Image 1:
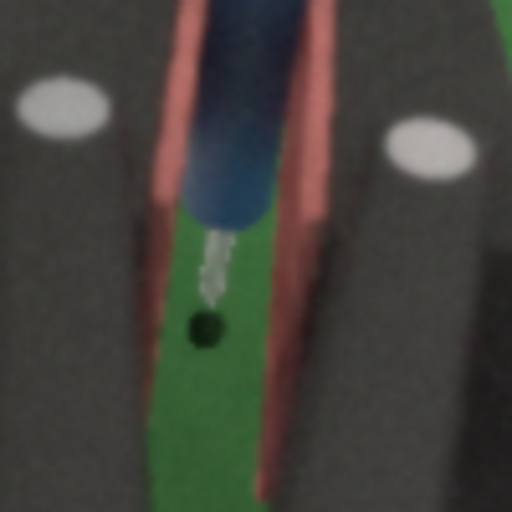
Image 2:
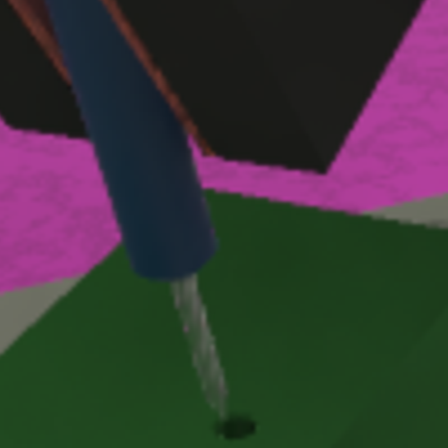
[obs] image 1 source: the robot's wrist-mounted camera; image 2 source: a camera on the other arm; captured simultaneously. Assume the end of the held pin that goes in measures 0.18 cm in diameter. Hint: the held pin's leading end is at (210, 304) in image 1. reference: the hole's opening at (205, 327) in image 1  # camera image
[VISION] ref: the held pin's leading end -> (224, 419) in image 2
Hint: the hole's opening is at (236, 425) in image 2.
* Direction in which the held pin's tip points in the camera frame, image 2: [0.21, 0.69, 0.69]
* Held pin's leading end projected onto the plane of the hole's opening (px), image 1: (208, 311)

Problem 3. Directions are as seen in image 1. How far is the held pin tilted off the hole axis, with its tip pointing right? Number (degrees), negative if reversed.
0
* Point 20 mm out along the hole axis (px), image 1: (221, 225)

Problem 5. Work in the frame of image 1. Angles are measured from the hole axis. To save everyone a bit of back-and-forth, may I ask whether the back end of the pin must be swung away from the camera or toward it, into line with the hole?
Toward

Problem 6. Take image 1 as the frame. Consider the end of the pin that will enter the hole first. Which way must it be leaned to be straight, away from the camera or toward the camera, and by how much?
Away from the camera, 7°
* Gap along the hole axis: 1 mm

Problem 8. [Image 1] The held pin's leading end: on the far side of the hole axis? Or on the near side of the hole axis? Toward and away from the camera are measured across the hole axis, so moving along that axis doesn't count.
Far side

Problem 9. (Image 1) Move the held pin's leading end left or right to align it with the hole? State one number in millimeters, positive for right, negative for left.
0
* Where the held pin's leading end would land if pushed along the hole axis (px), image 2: (226, 434)
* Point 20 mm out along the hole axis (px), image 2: (194, 206)
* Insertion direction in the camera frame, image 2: [0.15, 0.77, 0.62]
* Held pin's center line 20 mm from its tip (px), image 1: (231, 167)
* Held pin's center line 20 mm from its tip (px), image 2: (162, 215)

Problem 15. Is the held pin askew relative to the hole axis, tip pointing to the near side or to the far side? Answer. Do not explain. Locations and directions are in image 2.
Far side
